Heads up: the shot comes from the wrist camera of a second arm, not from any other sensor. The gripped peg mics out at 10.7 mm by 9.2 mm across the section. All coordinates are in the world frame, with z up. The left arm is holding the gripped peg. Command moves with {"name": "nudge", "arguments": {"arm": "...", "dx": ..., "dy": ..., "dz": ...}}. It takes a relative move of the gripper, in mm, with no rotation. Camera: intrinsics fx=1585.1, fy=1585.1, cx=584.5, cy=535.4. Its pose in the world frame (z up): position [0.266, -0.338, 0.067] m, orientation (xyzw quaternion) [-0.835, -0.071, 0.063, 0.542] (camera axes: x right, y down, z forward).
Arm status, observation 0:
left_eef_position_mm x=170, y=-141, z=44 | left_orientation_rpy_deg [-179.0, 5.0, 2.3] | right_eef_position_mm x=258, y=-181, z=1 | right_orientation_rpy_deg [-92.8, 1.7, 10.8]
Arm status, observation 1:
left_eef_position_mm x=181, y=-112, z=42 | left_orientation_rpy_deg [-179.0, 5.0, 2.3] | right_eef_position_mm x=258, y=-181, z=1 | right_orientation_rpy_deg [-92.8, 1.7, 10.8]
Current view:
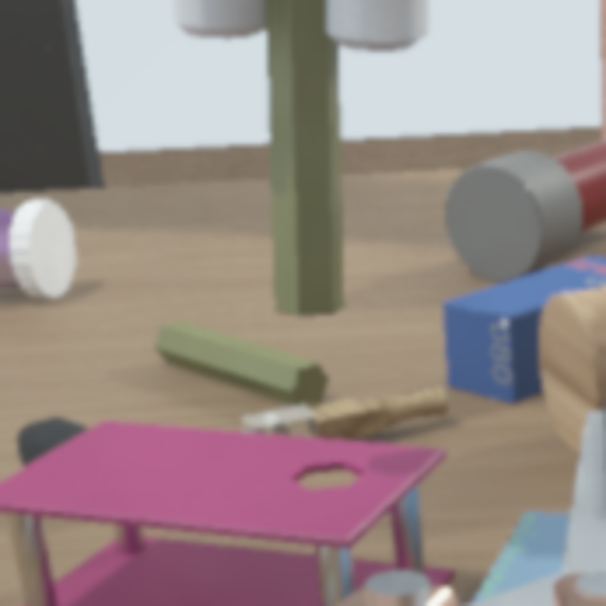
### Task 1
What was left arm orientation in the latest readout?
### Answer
[-179.0, 5.0, 2.3]
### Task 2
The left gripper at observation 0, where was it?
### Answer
x=170, y=-141, z=44
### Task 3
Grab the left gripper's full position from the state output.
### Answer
x=181, y=-112, z=42
